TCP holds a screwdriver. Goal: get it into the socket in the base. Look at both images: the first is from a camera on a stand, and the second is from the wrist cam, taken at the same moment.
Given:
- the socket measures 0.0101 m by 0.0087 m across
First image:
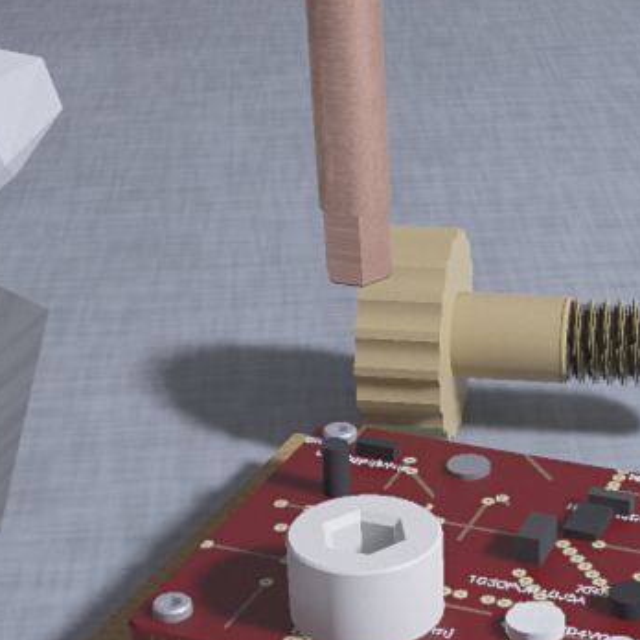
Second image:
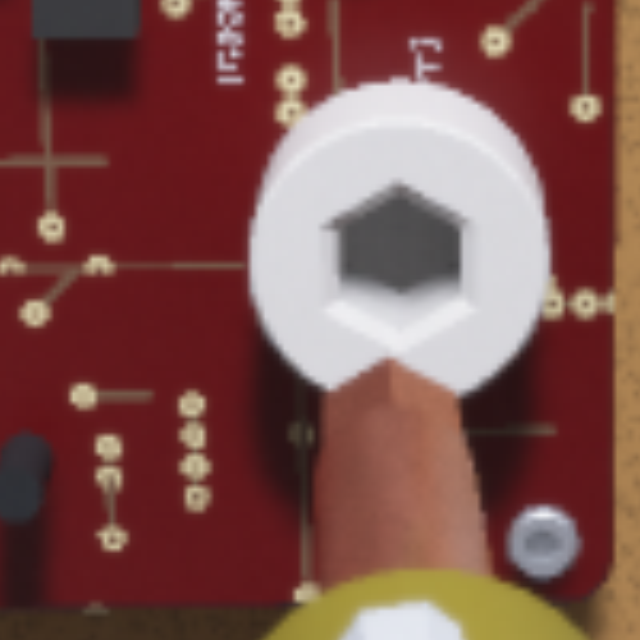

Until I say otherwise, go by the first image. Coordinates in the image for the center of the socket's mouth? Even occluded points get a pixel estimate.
(363,531)
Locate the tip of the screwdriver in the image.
(359,274)
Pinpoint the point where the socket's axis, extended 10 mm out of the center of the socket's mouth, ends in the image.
(361,466)
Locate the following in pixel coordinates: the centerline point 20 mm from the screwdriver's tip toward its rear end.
(350,127)
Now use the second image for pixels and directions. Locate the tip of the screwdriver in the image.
(389,427)
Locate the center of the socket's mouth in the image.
(398,267)
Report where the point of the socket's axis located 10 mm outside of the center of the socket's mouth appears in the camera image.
(397,307)
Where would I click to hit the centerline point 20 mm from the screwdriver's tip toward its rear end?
(400,542)
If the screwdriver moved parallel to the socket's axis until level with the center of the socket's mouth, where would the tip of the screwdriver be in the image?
(396,258)
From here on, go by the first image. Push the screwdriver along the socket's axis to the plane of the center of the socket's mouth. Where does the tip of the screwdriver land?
(369,532)
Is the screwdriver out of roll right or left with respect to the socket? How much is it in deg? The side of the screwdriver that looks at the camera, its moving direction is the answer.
0 deg
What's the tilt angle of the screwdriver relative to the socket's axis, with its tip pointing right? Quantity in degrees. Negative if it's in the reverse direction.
1
